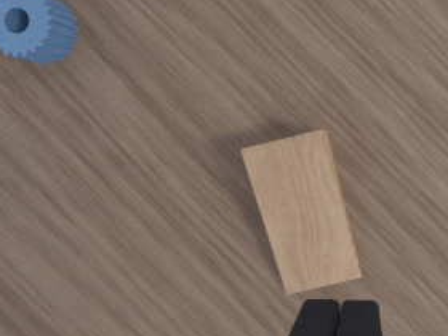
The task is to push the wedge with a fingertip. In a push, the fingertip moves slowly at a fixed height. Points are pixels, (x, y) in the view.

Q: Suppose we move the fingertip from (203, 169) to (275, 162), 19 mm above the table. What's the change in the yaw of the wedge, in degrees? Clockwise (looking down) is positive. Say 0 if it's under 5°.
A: 22
